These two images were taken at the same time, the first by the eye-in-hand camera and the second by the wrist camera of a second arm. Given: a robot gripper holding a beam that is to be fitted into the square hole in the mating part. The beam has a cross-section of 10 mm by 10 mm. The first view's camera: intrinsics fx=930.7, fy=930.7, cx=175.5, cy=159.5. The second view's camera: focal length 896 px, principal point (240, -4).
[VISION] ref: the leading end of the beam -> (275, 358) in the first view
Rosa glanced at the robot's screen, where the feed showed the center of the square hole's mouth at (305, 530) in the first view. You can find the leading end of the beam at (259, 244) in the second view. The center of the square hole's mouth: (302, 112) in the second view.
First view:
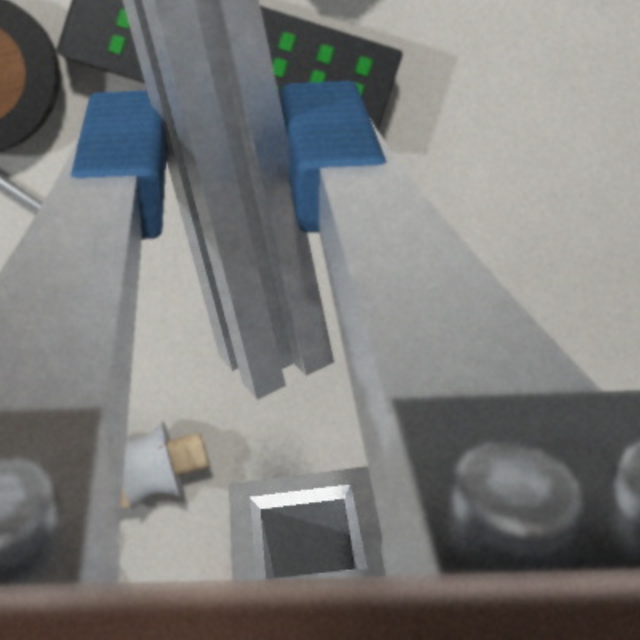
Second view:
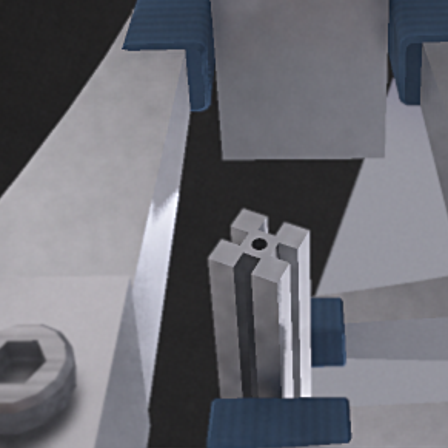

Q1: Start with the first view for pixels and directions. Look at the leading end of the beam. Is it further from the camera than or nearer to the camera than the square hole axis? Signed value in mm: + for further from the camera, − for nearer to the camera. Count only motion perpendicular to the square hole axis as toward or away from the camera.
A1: 6.2

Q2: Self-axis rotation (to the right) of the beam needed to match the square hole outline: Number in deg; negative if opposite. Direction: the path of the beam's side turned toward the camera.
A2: -24.1

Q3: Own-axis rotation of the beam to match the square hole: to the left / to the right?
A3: Left

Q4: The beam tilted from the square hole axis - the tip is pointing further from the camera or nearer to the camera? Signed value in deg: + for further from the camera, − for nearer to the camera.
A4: -0.6

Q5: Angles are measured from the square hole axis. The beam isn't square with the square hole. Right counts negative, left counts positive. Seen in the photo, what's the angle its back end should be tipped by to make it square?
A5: -2.7°

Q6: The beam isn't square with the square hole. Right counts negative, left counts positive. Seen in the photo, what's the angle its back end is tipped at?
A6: 2.7°

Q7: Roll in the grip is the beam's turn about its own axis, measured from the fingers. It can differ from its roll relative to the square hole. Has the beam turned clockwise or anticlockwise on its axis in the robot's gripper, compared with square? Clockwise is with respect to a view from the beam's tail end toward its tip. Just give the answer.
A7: Anticlockwise

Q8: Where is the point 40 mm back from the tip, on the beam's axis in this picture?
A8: (197, 36)

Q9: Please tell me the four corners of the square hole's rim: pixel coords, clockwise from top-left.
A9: (259, 502), (343, 492), (356, 561), (264, 572)

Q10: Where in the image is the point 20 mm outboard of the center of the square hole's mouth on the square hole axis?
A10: (281, 400)

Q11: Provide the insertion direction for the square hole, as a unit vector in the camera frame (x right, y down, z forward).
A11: [0.19, 0.89, 0.42]

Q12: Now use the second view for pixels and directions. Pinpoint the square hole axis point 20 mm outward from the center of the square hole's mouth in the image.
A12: (306, 239)

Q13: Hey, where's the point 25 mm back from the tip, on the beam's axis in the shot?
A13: (265, 368)

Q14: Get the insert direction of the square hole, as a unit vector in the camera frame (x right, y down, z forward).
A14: [-0.05, -0.89, -0.46]

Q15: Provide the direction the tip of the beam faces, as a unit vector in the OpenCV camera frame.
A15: [-0.05, -0.86, -0.50]

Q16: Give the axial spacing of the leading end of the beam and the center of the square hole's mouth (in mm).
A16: 21.0 mm

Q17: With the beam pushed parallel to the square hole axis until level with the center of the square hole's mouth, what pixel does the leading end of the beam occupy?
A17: (251, 112)

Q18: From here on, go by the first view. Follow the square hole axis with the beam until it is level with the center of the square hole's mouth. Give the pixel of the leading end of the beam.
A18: (299, 492)

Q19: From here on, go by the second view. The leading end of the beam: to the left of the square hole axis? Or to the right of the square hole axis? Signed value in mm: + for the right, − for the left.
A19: -6.2

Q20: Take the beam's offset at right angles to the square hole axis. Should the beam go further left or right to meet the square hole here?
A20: right
